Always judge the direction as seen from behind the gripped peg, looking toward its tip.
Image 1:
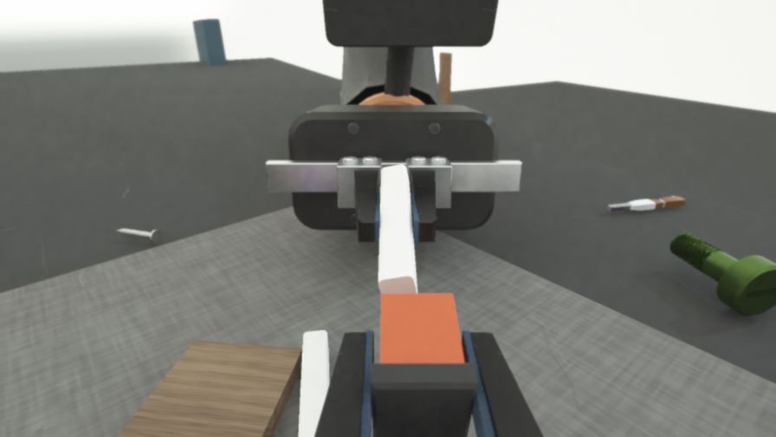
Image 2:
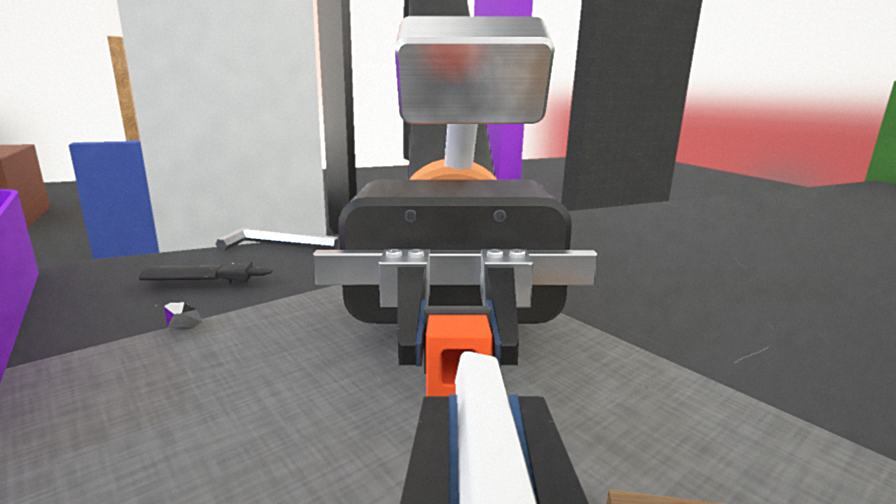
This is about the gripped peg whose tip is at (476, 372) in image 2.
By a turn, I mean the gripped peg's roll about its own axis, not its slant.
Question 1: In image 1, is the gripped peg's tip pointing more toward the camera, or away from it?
toward
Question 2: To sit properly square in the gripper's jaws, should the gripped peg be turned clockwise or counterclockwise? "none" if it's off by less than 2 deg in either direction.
counterclockwise
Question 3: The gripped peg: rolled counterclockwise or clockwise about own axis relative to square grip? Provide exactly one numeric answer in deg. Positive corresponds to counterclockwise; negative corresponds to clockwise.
-12
